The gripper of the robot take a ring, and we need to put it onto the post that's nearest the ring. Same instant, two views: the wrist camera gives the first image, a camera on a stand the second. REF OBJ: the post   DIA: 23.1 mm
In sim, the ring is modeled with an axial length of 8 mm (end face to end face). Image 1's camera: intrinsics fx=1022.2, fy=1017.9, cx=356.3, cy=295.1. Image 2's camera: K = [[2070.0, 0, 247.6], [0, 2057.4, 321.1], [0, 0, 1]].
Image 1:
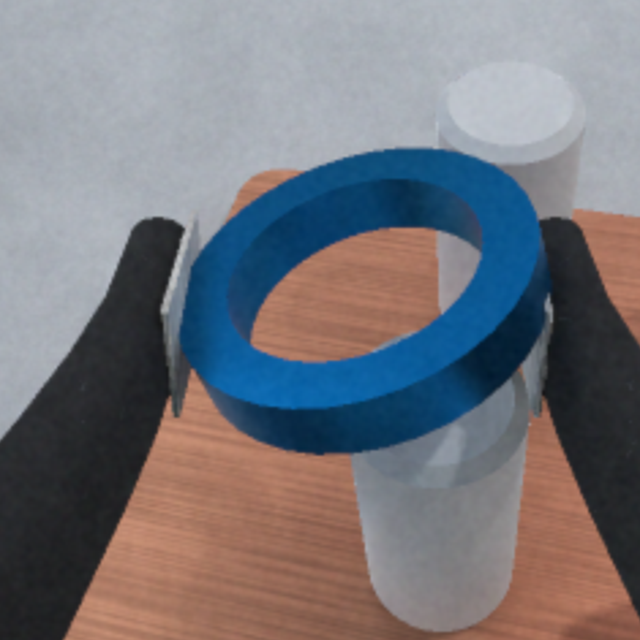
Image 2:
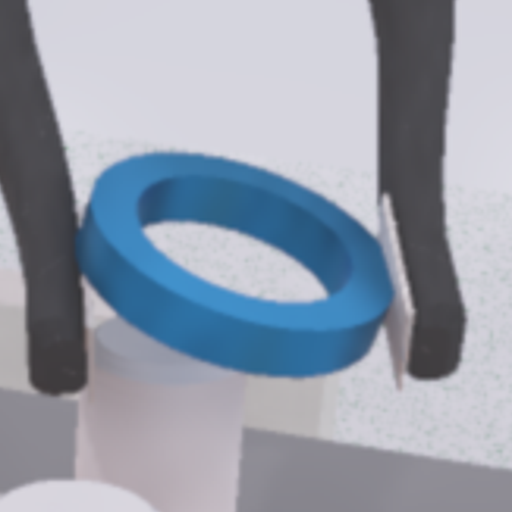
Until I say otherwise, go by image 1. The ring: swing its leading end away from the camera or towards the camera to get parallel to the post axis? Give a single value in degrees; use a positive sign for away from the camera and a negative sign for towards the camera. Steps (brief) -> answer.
Leading end at [370, 311]
10 mm back along its center line: [346, 249]
If it were straight, that would be at [365, 257]
The difference has a component of 11.5 px away from the camera
At about 6.83 px/mm, that's 11.5 / 6.83 = 1.7 mm
Its back end leans asin(1.7 / 10) = 10° that way, so its leading end points towards the camera
Answer: +10
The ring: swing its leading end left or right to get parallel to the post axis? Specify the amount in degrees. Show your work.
Leading end at [370, 311]
10 mm back along its center line: [346, 249]
If it were straight, that would be at [365, 257]
The difference has a component of 18.9 px left
At about 9.0 px/mm, that's 18.9 / 9.0 = 2.1 mm
Its back end leans asin(2.1 / 10) = 12° that way, so its leading end points right
Answer: Left, 12°
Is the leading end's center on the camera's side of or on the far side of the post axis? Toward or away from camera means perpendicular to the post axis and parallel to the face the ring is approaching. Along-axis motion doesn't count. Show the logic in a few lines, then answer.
Image 1: leading end at [370, 311], post at [435, 395]
Image 2: leading end at [227, 284], post at [166, 336]
Let g be the gap along the axis, d the offset away from image 1's camera, and s the offset to the right in image 1
s ≈ -7.1 mm
In image 1 it looks 10.1 mm out along the axis: 0.53 g + 0.85 d + 0.04 s = 10.1
In image 2 it looks 7.5 mm out along the axis: 0.91 g - 0.4 d - 0.05 s = 7.5
Solving: g = 10.4 mm, d = 5.7 mm
Answer: Far side
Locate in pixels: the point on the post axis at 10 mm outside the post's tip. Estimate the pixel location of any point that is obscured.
[434, 349]
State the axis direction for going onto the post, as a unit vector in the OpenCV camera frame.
[0.07, 0.61, 0.79]
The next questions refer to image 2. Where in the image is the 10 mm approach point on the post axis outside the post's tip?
[170, 270]
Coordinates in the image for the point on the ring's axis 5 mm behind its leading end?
[238, 254]
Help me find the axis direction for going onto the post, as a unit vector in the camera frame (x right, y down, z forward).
[-0.08, 0.92, 0.39]
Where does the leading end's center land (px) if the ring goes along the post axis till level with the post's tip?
[221, 354]
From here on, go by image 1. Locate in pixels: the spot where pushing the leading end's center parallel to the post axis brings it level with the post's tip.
[376, 360]
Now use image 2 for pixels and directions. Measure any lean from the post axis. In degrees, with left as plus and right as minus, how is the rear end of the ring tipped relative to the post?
-13°
